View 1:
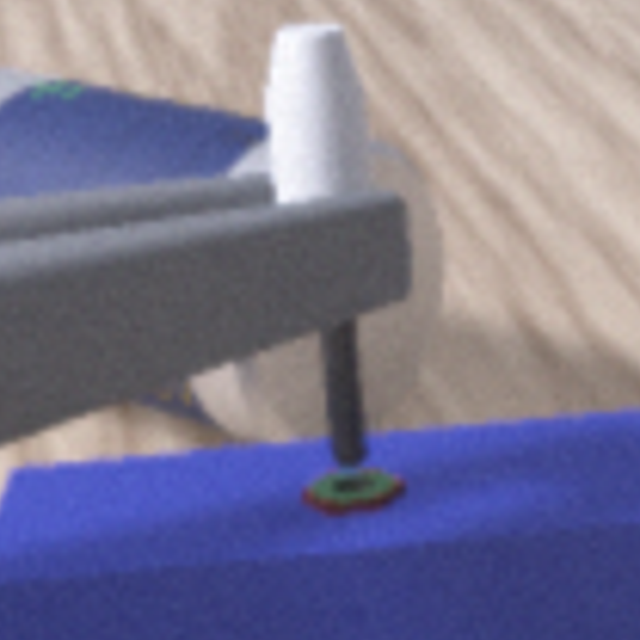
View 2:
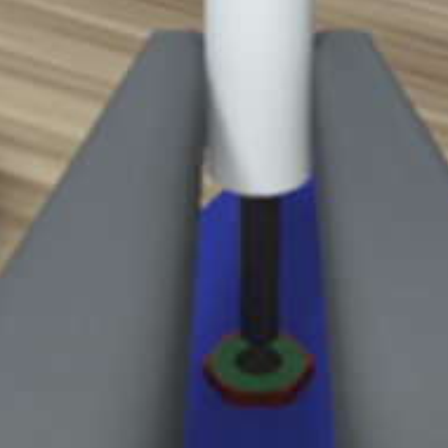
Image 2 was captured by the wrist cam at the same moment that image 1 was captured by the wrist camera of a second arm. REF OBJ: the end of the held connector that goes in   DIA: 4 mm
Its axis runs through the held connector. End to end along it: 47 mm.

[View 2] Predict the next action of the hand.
It's lined up and straight, so slide it straight in.
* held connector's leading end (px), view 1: (350, 463)
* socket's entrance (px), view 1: (353, 484)
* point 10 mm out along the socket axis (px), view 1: (344, 396)
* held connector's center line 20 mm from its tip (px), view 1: (333, 283)
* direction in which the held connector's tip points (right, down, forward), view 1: [0.08, 0.97, 0.22]
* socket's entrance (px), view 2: (258, 361)
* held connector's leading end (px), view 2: (259, 338)
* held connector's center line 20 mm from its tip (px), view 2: (259, 148)
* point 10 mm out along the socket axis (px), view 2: (258, 267)
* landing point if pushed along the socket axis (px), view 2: (259, 361)
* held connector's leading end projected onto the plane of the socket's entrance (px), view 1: (352, 485)
